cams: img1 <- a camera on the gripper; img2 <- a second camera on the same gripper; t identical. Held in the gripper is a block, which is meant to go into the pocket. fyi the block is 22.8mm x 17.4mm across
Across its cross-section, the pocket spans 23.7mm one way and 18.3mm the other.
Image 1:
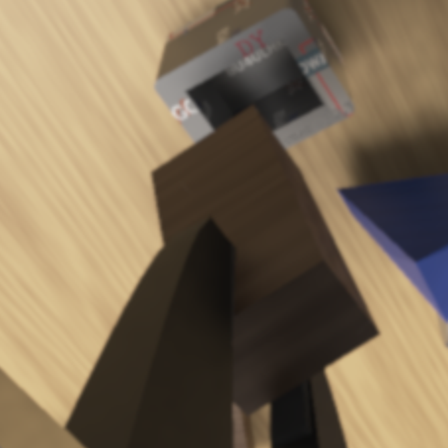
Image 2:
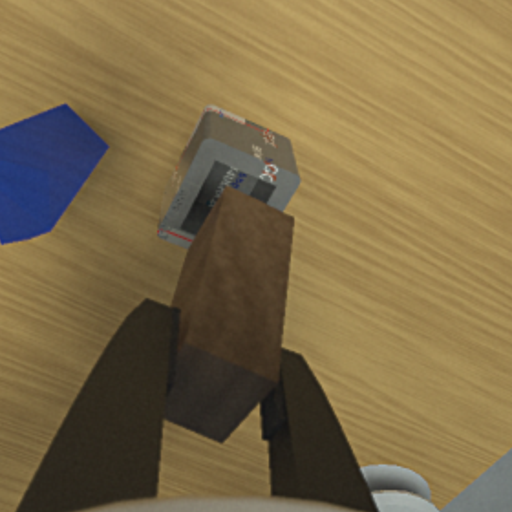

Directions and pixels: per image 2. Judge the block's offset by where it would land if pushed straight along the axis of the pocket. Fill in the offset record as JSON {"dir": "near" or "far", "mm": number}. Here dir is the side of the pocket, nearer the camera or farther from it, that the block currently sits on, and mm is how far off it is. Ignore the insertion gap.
{"dir": "near", "mm": 5.9}

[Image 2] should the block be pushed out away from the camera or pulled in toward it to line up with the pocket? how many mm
pushed out away from the camera, 5.9 mm

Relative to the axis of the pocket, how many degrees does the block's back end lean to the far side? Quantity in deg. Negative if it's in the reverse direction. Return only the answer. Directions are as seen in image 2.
7

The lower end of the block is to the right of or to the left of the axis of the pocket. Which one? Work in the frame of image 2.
Right
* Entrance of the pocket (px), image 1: (255, 98)
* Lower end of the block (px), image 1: (226, 170)
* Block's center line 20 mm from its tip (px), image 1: (247, 233)
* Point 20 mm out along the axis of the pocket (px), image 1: (255, 148)
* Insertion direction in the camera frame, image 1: [0.00, -0.45, 0.89]
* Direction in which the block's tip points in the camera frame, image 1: [-0.21, -0.43, 0.88]
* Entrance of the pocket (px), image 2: (227, 207)
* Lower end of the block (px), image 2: (239, 233)
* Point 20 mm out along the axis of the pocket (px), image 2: (228, 250)
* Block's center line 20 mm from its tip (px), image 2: (226, 295)
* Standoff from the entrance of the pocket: 22.0 mm
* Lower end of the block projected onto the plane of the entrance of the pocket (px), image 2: (236, 188)
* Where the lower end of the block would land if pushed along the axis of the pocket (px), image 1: (229, 113)
